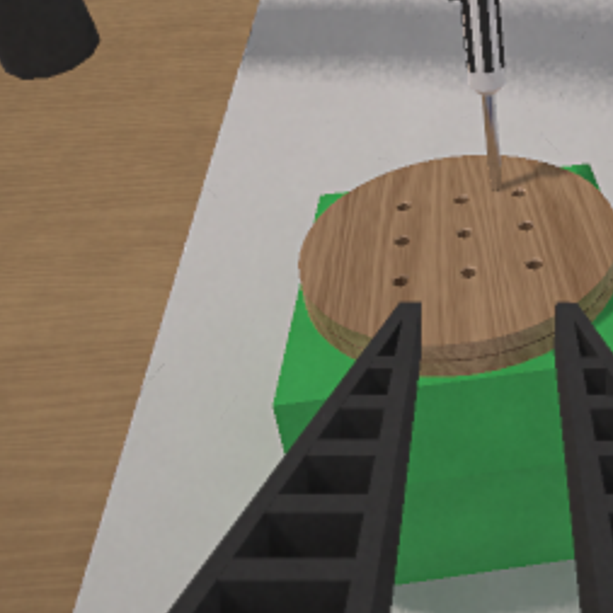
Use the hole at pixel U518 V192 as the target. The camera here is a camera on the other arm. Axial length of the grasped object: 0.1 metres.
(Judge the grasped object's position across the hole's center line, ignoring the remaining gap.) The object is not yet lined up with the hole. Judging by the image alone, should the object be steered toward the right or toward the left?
Toward the right
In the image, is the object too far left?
Yes
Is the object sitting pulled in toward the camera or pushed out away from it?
Pushed out away from the camera, 3.7 mm.
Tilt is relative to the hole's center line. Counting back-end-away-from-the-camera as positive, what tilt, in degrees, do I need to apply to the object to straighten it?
-2 degrees
